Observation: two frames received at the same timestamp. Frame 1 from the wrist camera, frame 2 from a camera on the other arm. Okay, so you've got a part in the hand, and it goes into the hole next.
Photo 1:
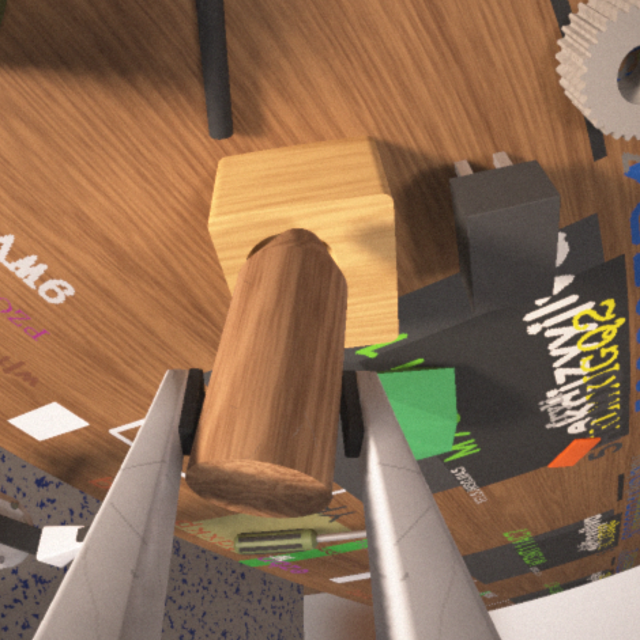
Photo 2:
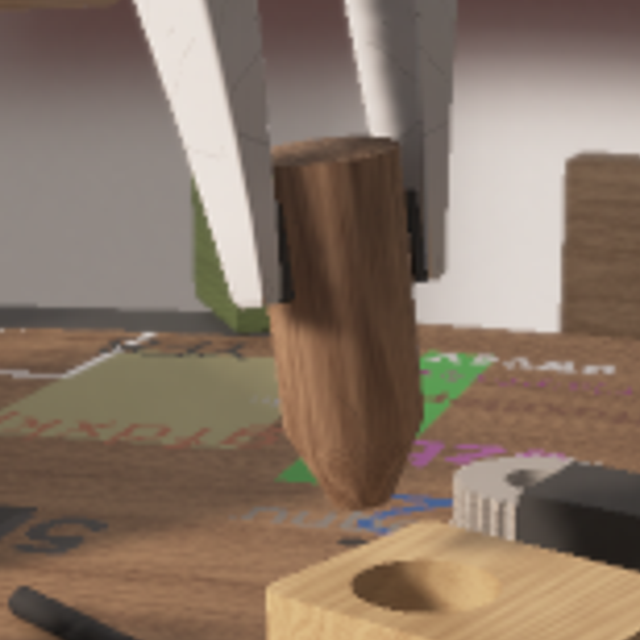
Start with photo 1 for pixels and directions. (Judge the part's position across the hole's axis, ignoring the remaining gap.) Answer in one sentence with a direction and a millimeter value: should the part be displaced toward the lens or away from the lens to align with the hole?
It should be displaced 16.2 mm away from the lens.
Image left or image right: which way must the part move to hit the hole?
Image left
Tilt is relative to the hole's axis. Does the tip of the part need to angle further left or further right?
Further left
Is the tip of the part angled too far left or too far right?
Too far right
